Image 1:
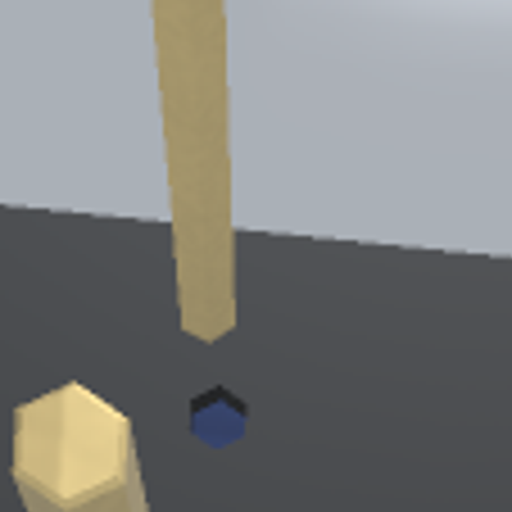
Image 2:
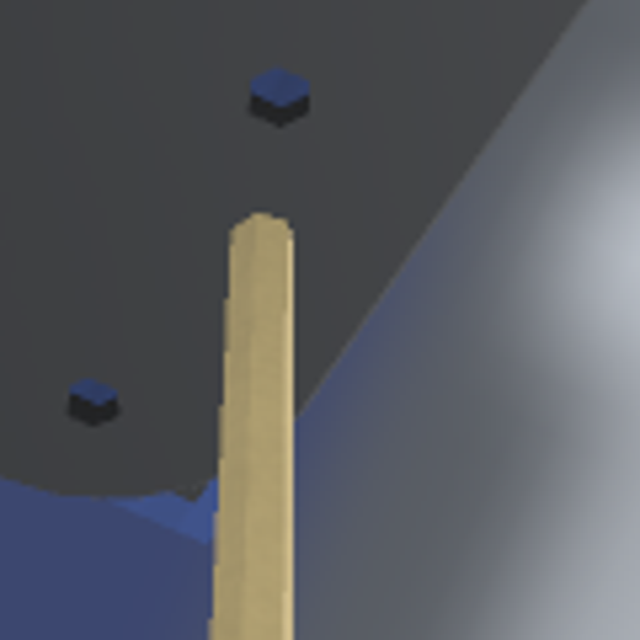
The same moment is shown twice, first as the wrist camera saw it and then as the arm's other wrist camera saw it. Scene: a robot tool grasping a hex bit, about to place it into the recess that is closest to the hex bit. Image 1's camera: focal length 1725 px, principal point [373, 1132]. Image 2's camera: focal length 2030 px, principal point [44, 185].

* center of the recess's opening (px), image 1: [218, 417]
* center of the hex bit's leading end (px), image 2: [262, 237]
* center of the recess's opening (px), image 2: [278, 97]
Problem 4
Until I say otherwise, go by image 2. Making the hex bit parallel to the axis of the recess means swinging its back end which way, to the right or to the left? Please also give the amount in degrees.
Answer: left, 2°
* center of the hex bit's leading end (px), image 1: [207, 314]
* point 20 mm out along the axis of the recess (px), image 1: [207, 279]
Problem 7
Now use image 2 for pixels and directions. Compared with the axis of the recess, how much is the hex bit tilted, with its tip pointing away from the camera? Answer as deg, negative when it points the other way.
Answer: -1
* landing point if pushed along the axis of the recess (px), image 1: [216, 419]
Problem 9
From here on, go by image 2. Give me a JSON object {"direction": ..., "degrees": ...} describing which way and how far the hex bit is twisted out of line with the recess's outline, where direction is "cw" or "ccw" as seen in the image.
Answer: {"direction": "ccw", "degrees": 9}
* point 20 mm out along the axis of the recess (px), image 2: [260, 280]
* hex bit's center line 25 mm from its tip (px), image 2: [254, 551]
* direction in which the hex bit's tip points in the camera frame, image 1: [-0.06, 0.03, 1.00]
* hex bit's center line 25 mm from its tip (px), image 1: [190, 38]
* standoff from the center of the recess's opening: 16.0 mm
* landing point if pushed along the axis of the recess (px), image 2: [276, 94]
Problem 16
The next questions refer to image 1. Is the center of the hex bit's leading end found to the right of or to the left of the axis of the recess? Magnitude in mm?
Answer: left, 0.1 mm
